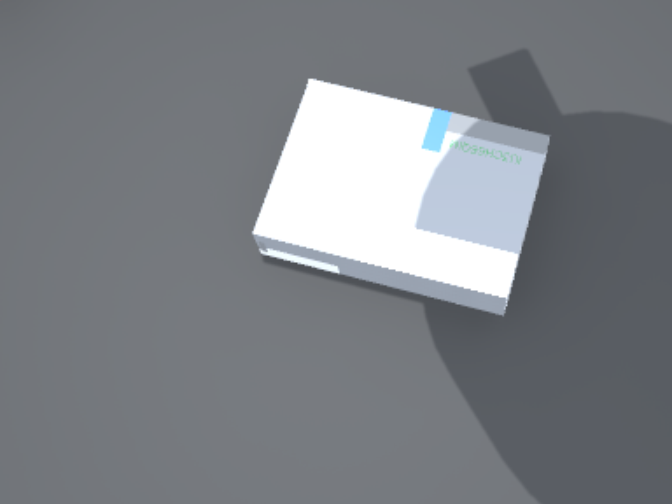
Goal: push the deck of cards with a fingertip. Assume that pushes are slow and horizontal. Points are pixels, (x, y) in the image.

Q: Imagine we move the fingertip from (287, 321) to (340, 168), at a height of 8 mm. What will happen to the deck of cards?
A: It slides, and turns clockwise by about 40° (seen from above).
